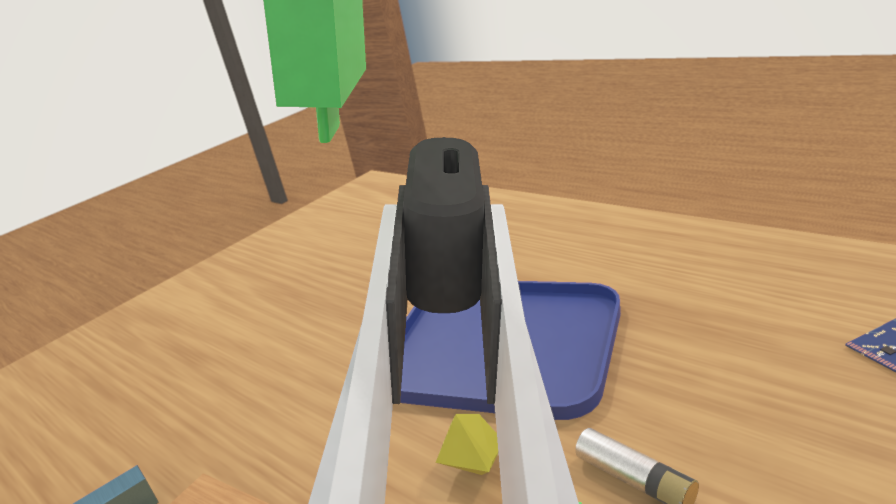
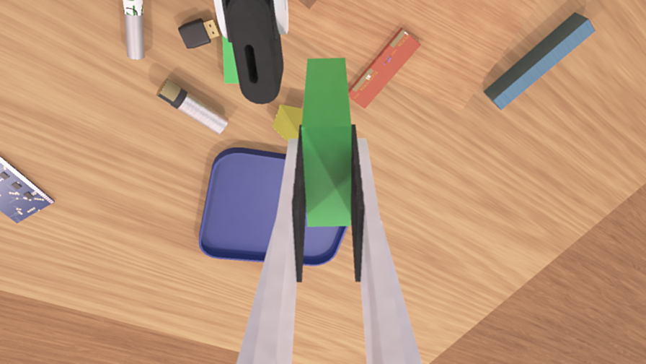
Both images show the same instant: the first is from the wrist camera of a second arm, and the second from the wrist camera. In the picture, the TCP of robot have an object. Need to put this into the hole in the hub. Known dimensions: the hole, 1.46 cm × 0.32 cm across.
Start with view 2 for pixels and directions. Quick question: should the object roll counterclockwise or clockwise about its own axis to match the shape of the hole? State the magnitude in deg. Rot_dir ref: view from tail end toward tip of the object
Counterclockwise, 2°
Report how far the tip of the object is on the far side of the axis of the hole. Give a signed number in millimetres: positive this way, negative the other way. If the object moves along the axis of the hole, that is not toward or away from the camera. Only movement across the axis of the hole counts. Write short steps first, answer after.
View 2: tip at [327, 90], hole at [251, 64]
View 1: tip at [329, 133], hole at [451, 160]
Let g be the gap along the axis, d the offset away from view 2's camera, and s the offset to the right in view 2
s ≈ 28.7 mm
In view 2 it looks -1.1 mm out along the axis: 0.4 g + 0.9 d - 0.19 s = -1.1
In view 1 it looks 5.7 mm out along the axis: 0.94 g + 0.34 d + 0.08 s = 5.7
Solving: g = 2.2 mm, d = 3.8 mm
Answer: +3.8
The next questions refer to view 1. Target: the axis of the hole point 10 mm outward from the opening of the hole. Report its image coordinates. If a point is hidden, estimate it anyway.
[451, 113]
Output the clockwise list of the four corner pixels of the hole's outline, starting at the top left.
[443, 148], [458, 148], [459, 172], [443, 172]
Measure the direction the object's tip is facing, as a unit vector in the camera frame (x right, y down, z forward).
[0.00, 0.88, 0.48]
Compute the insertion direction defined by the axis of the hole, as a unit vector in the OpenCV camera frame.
[0.00, 0.88, 0.48]
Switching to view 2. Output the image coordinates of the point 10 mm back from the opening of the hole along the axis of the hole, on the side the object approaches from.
[247, 75]
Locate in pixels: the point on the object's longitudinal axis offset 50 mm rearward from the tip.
[327, 166]
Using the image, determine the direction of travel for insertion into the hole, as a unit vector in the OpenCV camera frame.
[0.00, -0.59, 0.81]
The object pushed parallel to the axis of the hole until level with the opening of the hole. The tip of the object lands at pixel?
[327, 87]
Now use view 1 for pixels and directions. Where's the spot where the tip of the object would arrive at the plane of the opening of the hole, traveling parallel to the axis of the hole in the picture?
[330, 143]
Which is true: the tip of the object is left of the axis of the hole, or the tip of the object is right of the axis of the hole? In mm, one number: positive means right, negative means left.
-25.8
